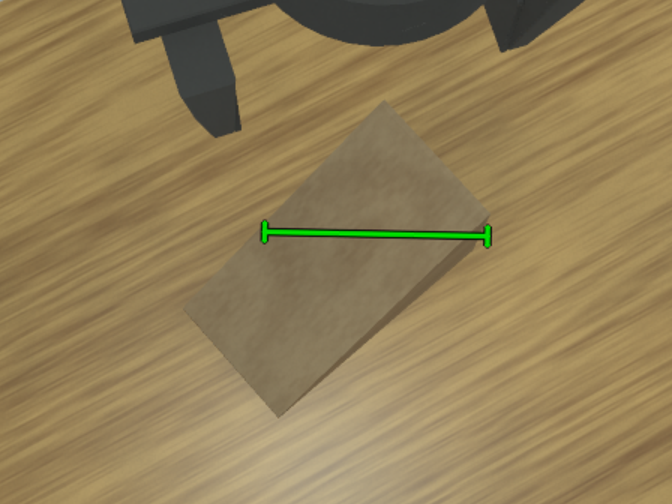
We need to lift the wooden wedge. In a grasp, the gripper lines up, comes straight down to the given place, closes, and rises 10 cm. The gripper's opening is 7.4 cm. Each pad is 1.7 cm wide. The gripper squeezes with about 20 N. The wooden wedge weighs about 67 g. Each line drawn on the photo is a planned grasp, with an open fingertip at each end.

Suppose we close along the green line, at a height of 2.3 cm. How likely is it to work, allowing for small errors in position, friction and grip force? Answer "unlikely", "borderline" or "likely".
unlikely
